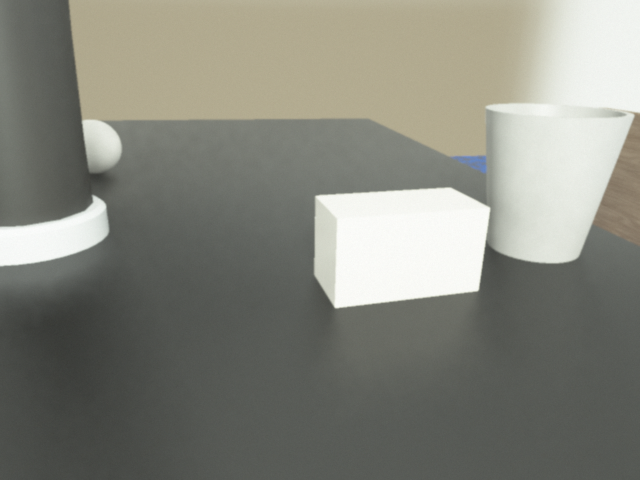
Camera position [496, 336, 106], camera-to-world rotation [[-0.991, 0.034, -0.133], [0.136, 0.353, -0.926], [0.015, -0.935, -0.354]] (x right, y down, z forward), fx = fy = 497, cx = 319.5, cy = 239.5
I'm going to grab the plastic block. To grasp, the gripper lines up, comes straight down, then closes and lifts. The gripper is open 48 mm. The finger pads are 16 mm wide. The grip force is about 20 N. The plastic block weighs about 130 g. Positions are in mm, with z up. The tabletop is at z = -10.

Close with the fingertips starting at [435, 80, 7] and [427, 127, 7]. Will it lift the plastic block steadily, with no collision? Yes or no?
Yes

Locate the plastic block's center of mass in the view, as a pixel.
[396, 243]
